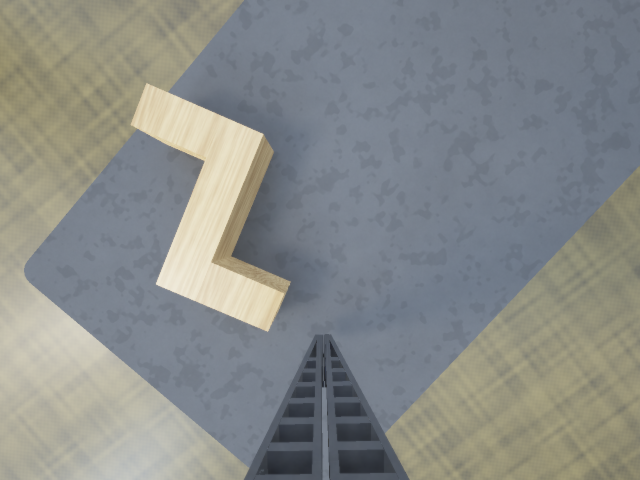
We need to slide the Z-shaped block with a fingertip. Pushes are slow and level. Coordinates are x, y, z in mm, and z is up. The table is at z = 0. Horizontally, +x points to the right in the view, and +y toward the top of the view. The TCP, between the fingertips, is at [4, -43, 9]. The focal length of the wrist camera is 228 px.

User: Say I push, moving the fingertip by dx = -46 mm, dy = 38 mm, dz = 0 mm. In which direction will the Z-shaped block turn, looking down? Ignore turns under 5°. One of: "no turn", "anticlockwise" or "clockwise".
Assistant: clockwise

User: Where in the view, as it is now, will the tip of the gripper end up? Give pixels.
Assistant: [227, 265]

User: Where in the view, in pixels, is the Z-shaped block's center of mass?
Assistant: [220, 212]

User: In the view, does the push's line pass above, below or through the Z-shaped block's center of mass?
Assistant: Below it
